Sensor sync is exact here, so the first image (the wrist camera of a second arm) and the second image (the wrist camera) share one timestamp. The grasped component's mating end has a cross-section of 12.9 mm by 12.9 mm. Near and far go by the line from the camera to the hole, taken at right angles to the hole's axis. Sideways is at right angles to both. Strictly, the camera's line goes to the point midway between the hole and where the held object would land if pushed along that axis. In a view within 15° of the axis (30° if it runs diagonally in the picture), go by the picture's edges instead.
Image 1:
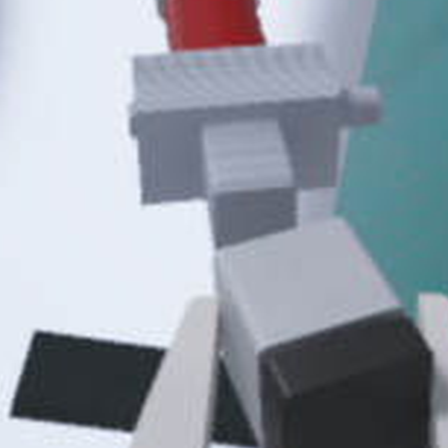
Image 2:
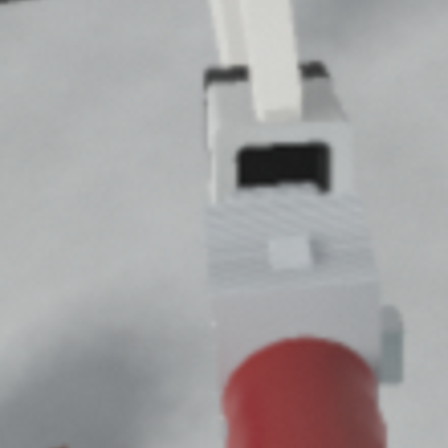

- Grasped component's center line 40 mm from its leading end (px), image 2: [304, 427]
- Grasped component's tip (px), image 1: [255, 221]
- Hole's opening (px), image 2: [284, 187]
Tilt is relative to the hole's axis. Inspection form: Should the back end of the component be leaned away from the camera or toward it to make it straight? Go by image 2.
The back end should be leaned 10.6° toward the camera.
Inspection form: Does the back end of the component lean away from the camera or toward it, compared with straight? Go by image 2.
The back end leans 10.6° away from the camera.
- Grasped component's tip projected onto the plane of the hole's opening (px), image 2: [265, 189]
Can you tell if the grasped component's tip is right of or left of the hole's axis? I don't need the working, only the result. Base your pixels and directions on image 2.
Left
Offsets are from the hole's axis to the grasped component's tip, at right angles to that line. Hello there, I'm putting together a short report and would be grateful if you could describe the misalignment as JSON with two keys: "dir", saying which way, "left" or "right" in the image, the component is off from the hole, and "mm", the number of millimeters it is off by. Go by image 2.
{"dir": "left", "mm": 3}
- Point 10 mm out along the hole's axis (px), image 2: [292, 216]
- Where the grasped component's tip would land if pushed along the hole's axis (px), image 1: [282, 271]
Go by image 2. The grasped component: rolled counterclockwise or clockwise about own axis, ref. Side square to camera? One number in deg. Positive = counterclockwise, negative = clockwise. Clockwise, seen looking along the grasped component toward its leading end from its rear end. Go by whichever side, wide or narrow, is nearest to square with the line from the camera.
-4.8
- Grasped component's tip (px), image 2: [273, 223]
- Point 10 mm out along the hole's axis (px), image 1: [259, 242]
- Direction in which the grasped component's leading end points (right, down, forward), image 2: [-0.10, -0.58, 0.81]
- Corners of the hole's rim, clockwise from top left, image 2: [234, 145], [332, 140], [332, 228], [237, 234]
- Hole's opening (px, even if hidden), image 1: [282, 286]
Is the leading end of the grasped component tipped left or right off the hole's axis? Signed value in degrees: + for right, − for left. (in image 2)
+3.0
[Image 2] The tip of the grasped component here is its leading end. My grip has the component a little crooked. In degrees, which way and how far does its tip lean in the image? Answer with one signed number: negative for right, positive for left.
-3.0°
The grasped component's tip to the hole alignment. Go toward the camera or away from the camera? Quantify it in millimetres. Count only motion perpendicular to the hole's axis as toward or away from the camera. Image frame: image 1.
Away, 3 mm
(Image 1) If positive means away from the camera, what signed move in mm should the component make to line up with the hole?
+3 mm
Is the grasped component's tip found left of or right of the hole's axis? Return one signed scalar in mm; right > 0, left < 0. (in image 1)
+1
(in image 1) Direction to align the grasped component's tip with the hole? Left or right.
Left
